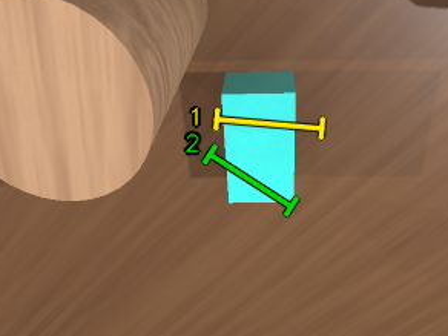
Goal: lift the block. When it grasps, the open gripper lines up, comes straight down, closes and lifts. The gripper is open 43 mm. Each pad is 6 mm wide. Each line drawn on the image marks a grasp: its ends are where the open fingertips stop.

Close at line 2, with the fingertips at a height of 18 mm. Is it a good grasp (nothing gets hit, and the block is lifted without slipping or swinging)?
No.
